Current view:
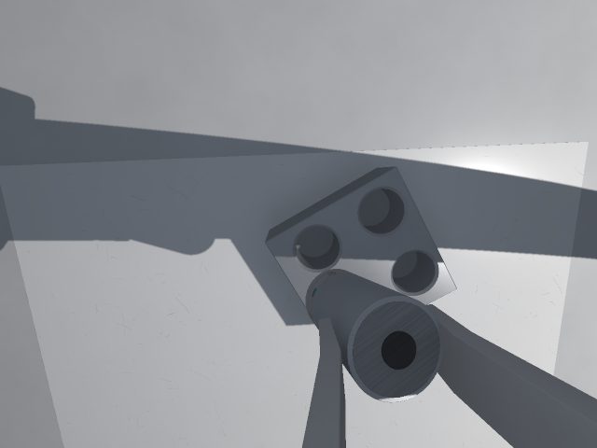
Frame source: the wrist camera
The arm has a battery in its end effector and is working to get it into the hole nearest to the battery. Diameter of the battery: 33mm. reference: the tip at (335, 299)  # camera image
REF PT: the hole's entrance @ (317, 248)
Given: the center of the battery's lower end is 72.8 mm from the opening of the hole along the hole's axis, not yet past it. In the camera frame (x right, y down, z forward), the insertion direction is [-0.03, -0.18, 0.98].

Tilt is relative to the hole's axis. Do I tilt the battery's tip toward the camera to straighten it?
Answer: Yes.
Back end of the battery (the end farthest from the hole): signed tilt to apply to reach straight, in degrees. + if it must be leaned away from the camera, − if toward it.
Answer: 8°
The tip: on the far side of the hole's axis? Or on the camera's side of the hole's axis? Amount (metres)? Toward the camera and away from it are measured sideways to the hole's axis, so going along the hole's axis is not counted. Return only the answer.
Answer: Far side, 0.0078 m
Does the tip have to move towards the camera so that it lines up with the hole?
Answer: Yes
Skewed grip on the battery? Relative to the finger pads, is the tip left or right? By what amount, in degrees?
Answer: Left, 8°
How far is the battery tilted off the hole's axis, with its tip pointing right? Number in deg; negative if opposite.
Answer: -12
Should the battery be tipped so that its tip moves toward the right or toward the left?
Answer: Its tip should move toward the right.
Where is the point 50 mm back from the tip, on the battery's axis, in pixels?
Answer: (380, 335)
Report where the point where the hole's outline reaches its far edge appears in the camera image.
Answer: (324, 269)
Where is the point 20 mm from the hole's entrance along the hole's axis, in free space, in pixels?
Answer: (320, 256)
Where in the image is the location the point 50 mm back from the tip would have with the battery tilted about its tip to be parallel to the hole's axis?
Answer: (358, 364)
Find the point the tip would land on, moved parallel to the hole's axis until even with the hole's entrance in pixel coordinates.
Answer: (320, 257)
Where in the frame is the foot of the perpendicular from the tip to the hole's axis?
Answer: (331, 286)
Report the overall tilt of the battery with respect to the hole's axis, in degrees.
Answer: 15°
